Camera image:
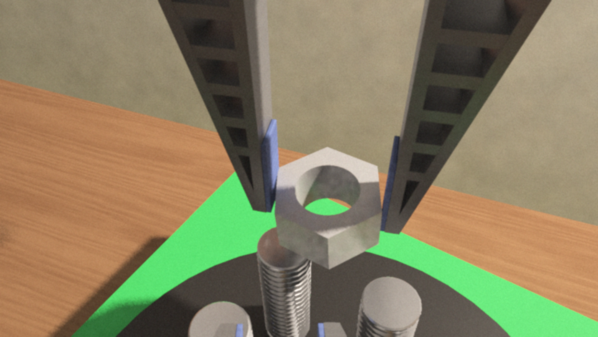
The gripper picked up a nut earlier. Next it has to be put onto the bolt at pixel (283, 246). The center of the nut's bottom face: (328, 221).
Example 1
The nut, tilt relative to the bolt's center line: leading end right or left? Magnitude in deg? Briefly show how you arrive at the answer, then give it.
Leading end at (328, 221)
10 mm back along its center line: (327, 198)
If it were straight, that would be at (329, 197)
The difference has a component of 2.1 px left
At about 3.94 px/mm, that's 2.1 / 3.94 = 0.5 mm
Its top leans asin(0.5 / 10) = 3° that way, so its leading end points right
Final answer: 3° right
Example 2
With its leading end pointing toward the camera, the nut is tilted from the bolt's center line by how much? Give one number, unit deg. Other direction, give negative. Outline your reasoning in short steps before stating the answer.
If it were straight, the nut would be seen about 38° from end-on
It's seen about 37° from end-on
Its top leans 38 - 37 = 1° toward the camera, so its leading end points away from the camera
Final answer: -1
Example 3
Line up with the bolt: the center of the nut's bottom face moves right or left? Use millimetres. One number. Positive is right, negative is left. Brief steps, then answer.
Leading end at (328, 221), bolt at (283, 246)
Gap along the axis ≈ 10.1 mm
Pushed straight on, it lands at (327, 244)
Its miss has a component of 43.4 px right
Scale that way ≈ 3.53 px/mm
Offset = 43.4 / 3.53 = 12.3 mm
Final answer: -12.3
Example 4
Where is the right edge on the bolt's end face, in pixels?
(309, 246)
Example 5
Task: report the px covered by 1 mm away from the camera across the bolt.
2.9
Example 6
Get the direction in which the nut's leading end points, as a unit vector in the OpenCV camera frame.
[0.06, 0.68, 0.73]
